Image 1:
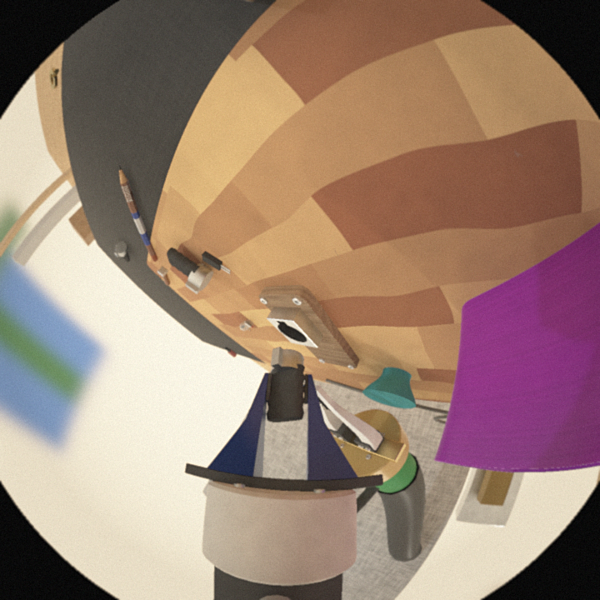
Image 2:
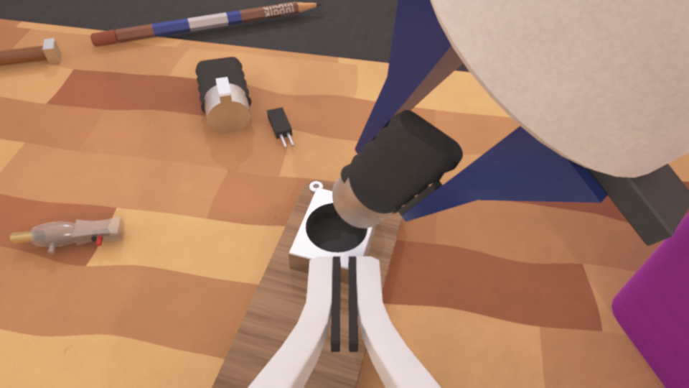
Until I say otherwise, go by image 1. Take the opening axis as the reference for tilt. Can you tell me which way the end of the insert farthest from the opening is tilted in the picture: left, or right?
Right
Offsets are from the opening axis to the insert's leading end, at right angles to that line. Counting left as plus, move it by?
5 mm
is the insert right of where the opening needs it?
yes
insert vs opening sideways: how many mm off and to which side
5 mm, right
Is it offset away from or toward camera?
Toward
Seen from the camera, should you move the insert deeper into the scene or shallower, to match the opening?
Deeper
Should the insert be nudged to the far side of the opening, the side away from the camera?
Yes
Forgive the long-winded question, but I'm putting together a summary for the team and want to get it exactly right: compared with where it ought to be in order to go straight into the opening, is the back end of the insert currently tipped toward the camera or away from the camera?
Toward
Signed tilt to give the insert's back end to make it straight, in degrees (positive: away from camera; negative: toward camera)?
+21°
